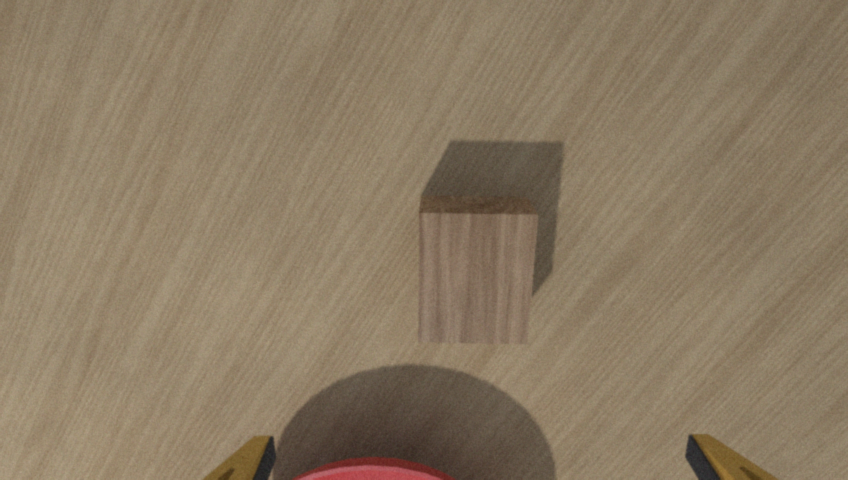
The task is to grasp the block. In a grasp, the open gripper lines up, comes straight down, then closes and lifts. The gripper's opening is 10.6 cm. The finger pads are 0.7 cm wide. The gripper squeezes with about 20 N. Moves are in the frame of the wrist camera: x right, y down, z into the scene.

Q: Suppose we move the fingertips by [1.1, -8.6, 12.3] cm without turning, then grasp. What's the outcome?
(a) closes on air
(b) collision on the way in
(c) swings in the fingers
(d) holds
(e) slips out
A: a
